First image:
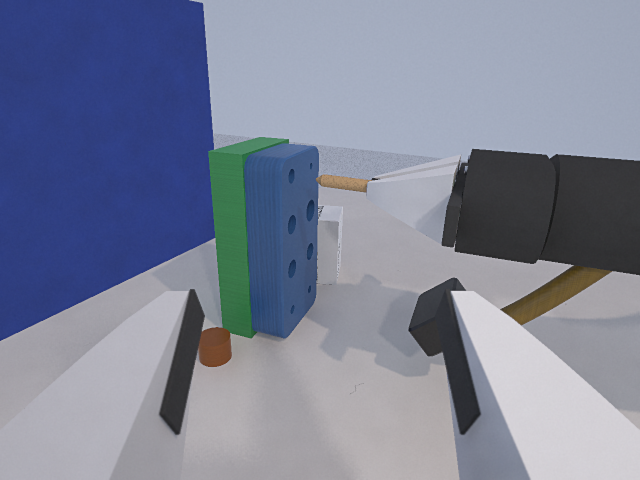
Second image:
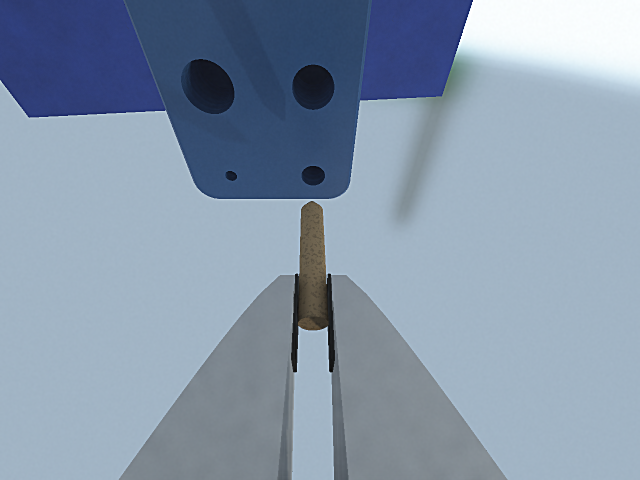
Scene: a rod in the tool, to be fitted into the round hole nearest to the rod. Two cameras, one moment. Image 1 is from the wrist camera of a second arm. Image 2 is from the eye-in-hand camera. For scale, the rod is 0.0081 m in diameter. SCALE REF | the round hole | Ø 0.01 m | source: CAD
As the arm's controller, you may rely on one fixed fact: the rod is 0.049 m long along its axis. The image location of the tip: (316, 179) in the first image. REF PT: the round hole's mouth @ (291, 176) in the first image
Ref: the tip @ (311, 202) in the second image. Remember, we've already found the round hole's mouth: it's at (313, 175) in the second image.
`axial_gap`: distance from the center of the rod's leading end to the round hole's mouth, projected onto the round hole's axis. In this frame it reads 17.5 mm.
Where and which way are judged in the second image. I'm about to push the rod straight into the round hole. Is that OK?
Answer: Yes. It's lined up and straight, so push it straight in.
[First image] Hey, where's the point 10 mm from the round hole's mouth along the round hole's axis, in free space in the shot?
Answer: (305, 177)
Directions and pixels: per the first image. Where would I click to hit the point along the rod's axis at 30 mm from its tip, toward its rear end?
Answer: (360, 185)
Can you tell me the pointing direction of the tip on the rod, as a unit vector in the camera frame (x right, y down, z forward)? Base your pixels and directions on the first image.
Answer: [-0.93, -0.17, 0.33]
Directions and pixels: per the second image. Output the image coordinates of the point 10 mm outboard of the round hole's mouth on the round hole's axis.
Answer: (313, 191)
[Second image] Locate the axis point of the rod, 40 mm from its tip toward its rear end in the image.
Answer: (312, 294)
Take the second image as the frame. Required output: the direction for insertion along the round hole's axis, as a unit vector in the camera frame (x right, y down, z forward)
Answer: [0.00, -0.75, 0.66]
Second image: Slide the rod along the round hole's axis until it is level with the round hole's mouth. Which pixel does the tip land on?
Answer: (311, 175)
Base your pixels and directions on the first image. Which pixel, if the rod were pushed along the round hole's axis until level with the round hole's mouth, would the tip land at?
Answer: (291, 176)
